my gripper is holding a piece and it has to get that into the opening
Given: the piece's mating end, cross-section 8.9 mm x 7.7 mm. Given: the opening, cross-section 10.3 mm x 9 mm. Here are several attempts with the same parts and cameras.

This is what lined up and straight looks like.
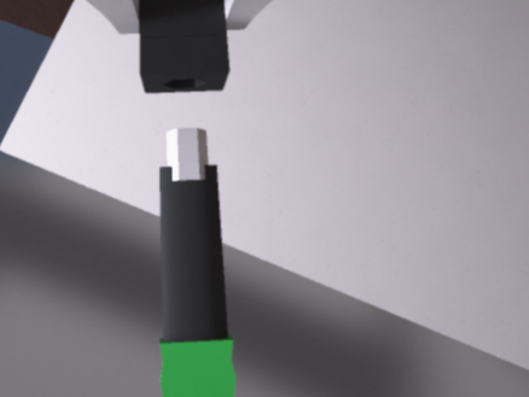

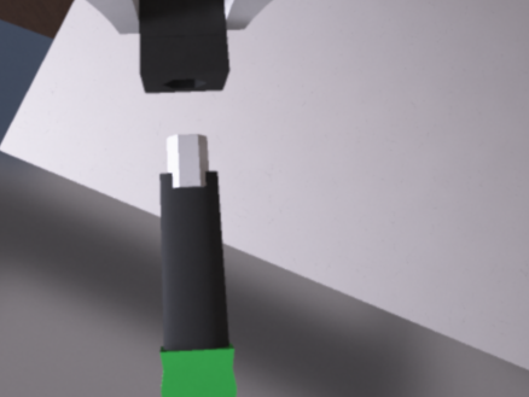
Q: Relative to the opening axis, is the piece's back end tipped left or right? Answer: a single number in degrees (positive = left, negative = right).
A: 0
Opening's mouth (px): [184, 84]
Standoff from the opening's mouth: 11.9 mm

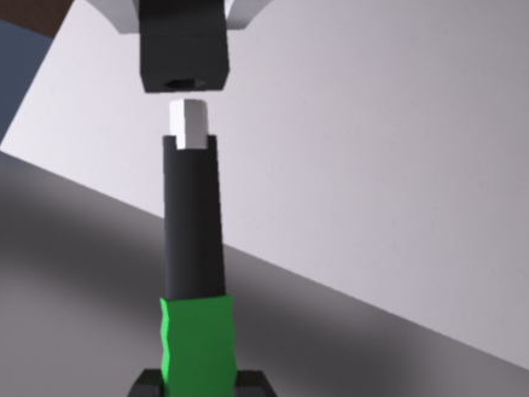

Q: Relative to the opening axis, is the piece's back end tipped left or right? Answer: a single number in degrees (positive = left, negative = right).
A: 0
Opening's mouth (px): [184, 84]
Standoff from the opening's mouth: 3.9 mm

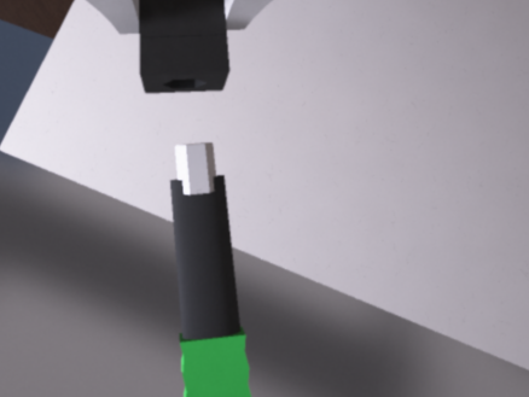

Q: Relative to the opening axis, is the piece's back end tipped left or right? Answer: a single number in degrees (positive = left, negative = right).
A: -3
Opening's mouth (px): [184, 84]
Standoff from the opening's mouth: 12.7 mm

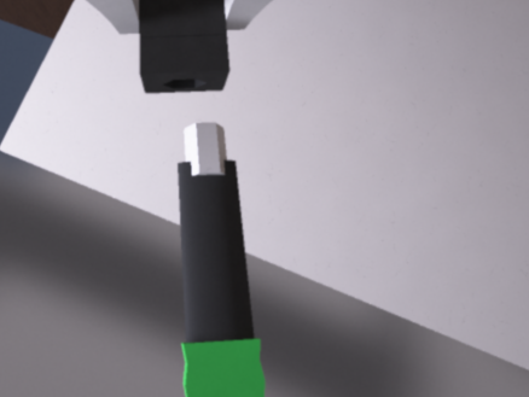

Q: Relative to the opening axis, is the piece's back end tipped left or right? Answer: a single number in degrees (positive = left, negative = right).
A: -1
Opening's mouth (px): [184, 84]
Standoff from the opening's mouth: 10.2 mm

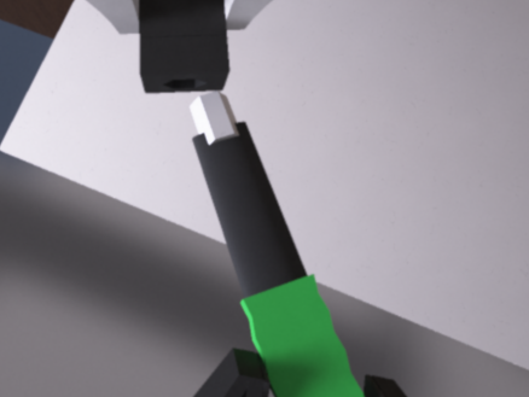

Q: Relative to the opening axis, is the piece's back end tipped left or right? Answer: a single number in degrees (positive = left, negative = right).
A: -15
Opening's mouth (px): [184, 84]
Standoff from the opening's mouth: 4.0 mm

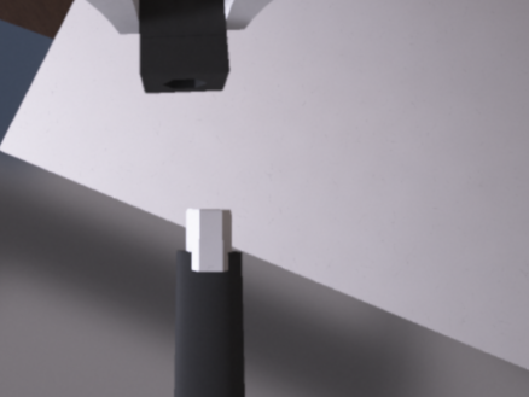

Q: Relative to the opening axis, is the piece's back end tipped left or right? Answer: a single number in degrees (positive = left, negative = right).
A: 3
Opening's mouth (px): [184, 84]
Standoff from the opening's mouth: 27.0 mm
